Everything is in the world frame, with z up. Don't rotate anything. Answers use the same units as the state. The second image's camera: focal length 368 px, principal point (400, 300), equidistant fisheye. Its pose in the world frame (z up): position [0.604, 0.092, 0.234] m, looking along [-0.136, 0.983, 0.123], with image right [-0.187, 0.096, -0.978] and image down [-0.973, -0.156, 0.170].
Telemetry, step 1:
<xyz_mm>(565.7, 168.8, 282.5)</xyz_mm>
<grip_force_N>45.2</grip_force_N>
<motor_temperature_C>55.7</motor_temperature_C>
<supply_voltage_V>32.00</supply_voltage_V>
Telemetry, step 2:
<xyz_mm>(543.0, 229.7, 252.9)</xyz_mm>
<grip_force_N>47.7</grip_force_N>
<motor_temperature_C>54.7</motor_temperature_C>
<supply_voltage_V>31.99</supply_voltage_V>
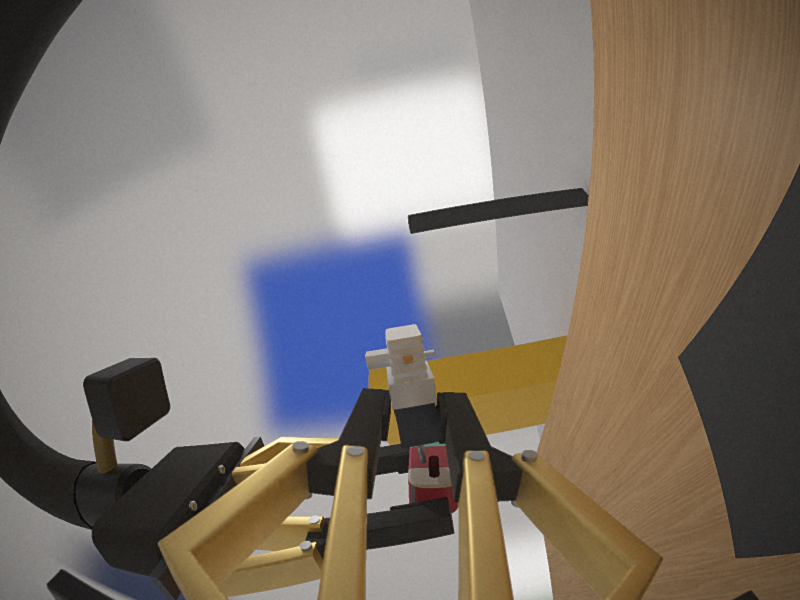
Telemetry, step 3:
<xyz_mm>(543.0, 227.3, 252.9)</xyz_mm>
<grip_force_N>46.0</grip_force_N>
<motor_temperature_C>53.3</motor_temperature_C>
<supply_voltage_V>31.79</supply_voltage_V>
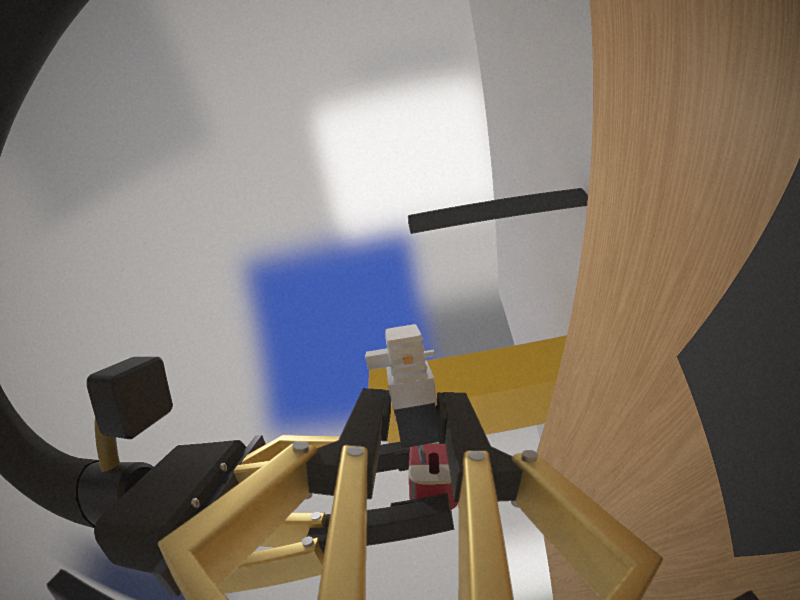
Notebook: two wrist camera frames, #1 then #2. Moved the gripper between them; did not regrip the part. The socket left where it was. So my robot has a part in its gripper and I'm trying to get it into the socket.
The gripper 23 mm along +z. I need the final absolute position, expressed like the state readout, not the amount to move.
(543.0, 227.3, 275.9)
